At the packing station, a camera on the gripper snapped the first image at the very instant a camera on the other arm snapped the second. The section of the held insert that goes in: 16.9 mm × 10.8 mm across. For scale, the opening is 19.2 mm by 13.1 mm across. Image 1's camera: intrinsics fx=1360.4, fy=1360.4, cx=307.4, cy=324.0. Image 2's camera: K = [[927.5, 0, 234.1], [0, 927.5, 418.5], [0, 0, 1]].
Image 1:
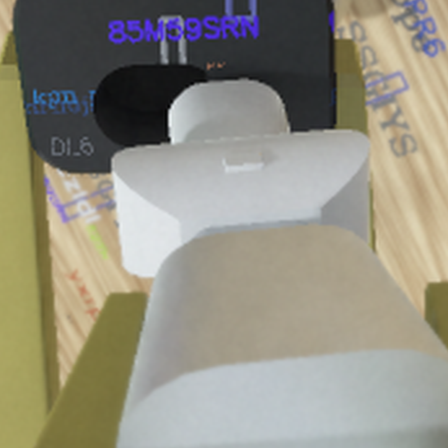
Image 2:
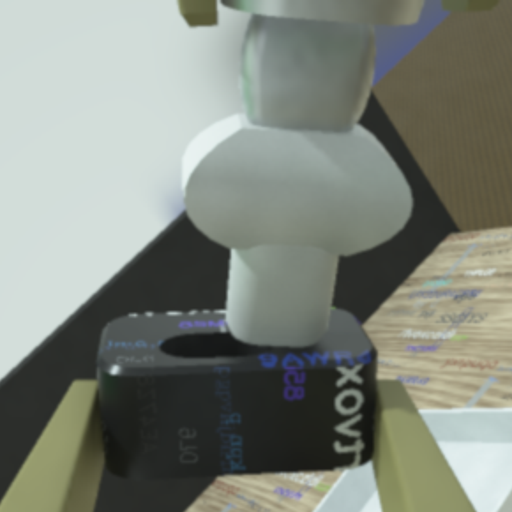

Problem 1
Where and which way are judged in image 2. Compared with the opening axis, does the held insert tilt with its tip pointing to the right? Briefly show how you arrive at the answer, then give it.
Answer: Tip at (275, 332)
30 mm back along its center line: (297, 150)
If it were straight, that would be at (275, 144)
The difference has a component of 20.8 px to the right
At about 6.67 px/mm, that's 20.8 / 6.67 = 3.1 mm
Its back end leans asin(3.1 / 30) = 6° that way, so its tip points to the left
Answer: no

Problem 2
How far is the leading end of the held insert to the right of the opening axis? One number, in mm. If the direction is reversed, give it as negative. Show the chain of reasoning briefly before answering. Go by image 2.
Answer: Tip at (275, 332), opening at (217, 344)
Gap along the axis ≈ 1.7 mm
Pushed straight in, it lands at (275, 342)
Its miss has a component of 58.6 px to the right
Scale that way ≈ 6.04 px/mm
Offset = 58.6 / 6.04 = 9.7 mm
Answer: +9.7

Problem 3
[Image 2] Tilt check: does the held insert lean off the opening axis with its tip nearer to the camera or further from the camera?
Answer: further
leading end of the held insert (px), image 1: (225, 110)
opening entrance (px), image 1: (158, 107)
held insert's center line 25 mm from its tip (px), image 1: (244, 203)
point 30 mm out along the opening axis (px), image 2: (211, 157)
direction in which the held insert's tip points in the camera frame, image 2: [-0.08, 0.85, 0.52]
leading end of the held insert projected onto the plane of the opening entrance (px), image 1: (225, 105)

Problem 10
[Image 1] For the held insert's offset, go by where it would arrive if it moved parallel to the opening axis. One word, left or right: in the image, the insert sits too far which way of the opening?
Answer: right

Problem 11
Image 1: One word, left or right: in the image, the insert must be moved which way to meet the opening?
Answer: left

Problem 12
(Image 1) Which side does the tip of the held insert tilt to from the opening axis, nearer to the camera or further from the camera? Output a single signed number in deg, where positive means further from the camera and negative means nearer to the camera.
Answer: -8

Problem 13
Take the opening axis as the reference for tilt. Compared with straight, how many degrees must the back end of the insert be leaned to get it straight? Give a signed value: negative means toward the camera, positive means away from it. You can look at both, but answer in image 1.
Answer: -8°
